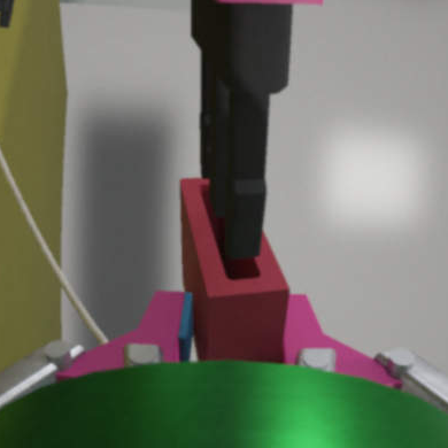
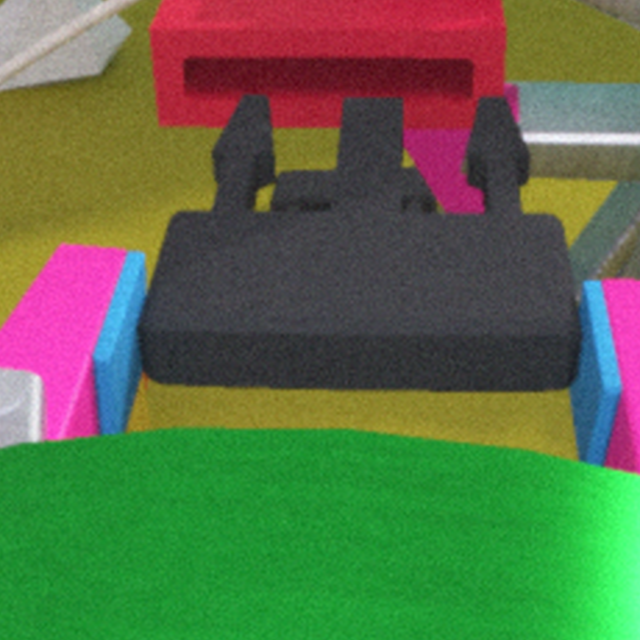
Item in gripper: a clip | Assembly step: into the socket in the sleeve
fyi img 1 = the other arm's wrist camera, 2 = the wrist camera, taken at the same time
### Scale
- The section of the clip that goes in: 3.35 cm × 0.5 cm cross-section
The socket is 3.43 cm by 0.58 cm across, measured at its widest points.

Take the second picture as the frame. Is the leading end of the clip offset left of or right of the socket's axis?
Right

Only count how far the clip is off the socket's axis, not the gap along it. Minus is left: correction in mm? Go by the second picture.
-5.7 mm

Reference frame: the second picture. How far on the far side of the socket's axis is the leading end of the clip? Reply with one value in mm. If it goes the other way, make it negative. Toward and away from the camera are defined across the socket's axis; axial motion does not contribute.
0.5

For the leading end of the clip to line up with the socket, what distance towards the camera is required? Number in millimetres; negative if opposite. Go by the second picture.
0.5

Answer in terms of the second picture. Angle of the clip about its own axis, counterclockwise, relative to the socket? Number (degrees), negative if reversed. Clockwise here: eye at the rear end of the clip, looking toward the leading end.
0

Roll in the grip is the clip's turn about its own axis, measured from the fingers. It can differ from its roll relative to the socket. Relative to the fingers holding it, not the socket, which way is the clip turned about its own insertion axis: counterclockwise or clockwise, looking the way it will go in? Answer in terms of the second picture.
Counterclockwise

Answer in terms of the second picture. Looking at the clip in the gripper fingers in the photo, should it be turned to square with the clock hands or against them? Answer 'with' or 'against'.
with
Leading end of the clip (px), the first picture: (226, 208)
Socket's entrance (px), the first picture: (225, 224)
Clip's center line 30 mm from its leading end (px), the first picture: (230, 33)
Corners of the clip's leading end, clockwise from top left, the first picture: (199, 172), (224, 170), (261, 256), (228, 259)
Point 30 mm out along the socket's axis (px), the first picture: (229, 67)
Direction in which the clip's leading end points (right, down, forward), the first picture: [-0.01, 0.85, 0.53]
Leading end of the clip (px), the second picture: (373, 114)
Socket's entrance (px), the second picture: (327, 79)
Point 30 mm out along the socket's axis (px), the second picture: (308, 217)
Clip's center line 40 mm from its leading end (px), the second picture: (359, 334)
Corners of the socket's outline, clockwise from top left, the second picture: (181, 57), (474, 58), (472, 102), (185, 100)
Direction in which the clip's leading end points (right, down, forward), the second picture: [0.06, -0.45, 0.89]
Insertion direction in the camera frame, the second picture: [0.06, -0.45, 0.89]
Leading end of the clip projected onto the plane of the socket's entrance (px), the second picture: (375, 88)
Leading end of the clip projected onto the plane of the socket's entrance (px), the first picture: (225, 241)
